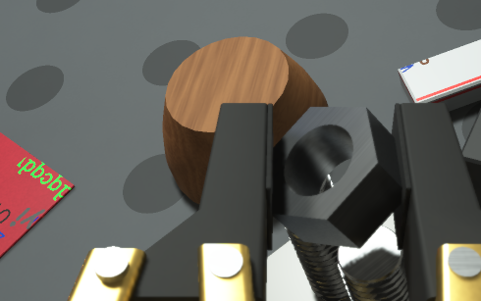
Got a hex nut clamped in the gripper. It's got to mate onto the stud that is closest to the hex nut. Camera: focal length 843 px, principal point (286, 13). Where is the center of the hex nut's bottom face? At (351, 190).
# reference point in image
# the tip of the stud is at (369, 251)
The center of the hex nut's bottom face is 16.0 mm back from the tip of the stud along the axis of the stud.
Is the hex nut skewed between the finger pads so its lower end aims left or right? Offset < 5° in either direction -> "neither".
right
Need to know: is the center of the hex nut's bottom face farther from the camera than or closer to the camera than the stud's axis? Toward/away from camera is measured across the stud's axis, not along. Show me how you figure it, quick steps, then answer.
Lower end at (351, 190), stud at (369, 251)
Gap along the axis ≈ 16.0 mm
Pushed straight on, it lands at (368, 244)
Its miss has a component of 7.1 px farther from the camera
Scale that way ≈ 5.02 px/mm
Offset = 7.1 / 5.02 = 1.4 mm
Answer: farther
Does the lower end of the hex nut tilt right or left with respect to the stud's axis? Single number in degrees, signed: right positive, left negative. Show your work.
Lower end at (351, 190)
10 mm back along its center line: (318, 160)
If it were straight, that would be at (339, 152)
The difference has a component of 21.6 px left
At about 6.46 px/mm, that's 21.6 / 6.46 = 3.3 mm
Its top leans asin(3.3 / 10) = 19° that way, so its lower end points right
Answer: 19
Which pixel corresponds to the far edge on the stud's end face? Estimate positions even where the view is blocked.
(360, 224)
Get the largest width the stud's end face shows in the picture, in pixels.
66
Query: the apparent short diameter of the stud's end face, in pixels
58
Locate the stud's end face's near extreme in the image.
(378, 280)
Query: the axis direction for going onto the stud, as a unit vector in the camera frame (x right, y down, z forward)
[0.24, 0.72, 0.65]
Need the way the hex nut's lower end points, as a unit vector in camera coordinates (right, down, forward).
[0.55, 0.60, 0.58]
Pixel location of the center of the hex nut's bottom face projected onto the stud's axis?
(352, 198)
